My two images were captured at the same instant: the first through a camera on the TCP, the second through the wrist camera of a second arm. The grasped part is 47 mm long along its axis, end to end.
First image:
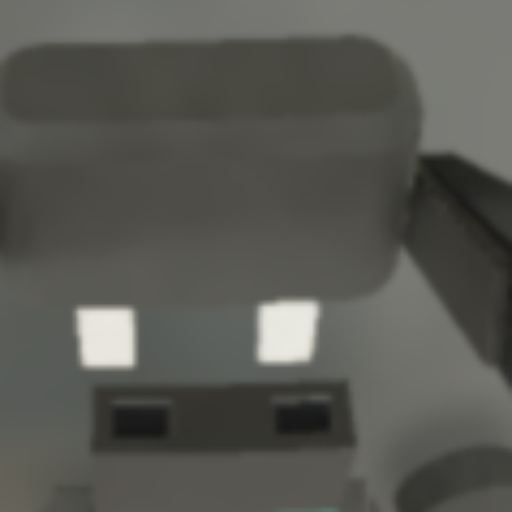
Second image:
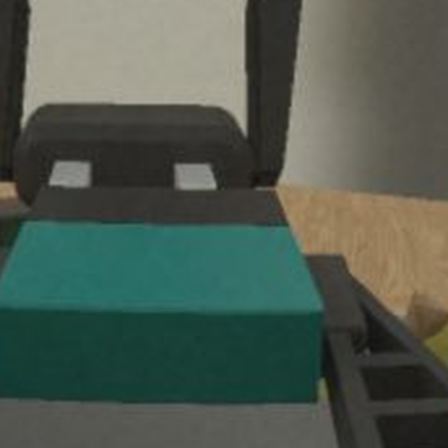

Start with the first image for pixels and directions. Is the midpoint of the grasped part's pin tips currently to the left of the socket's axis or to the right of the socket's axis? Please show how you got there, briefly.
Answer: Leading end at [196, 354], socket at [223, 418]
Gap along the axis ≈ 15.8 mm
Pushed straight in, it lands at [191, 418]
Its miss has a component of 31.5 px left
Scale that way ≈ 7.34 px/mm
Offset = 31.5 / 7.34 = 4.3 mm
So: left

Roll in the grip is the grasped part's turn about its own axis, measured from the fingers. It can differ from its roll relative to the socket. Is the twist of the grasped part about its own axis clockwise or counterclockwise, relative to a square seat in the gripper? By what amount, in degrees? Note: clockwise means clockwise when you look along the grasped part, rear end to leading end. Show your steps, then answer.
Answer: Across its leading end, its midline runs from [84, 356] to [307, 349]
Square in the fingers, that would run from [84, 356] to [307, 349]
So it's rolled about 0°
So: 0 degrees

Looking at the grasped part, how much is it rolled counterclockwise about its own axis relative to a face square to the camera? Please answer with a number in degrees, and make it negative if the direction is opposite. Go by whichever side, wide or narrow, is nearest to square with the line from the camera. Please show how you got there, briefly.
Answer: Across its leading end, its midline runs from [84, 356] to [307, 349]
Square to the camera, that would run from [84, 351] to [308, 353]
So it's rolled about 3° counterclockwise
So: 3

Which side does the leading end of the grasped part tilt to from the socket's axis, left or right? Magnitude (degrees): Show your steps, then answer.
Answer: Leading end at [196, 354]
30 mm back along its center line: [198, 196]
If it were straight, that would be at [207, 199]
The difference has a component of 8.5 px left
At about 9.16 px/mm, that's 8.5 / 9.16 = 0.9 mm
Its rear end leans asin(0.9 / 30) = 2° that way, so its leading end points right
So: 2 degrees right
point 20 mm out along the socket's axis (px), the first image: [232, 335]
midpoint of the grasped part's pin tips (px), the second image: [132, 197]
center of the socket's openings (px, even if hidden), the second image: [157, 223]
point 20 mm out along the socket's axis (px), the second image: [158, 191]
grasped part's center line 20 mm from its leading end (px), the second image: [132, 171]
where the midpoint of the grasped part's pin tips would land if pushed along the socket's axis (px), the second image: [129, 223]

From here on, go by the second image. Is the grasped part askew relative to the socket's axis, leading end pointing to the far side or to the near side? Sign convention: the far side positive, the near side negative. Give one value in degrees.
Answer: -1

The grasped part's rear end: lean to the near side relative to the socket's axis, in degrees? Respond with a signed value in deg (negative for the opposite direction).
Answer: -1

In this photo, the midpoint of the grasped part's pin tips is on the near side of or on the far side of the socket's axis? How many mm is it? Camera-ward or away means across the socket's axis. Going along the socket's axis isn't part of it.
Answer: 0.3 mm to the far side
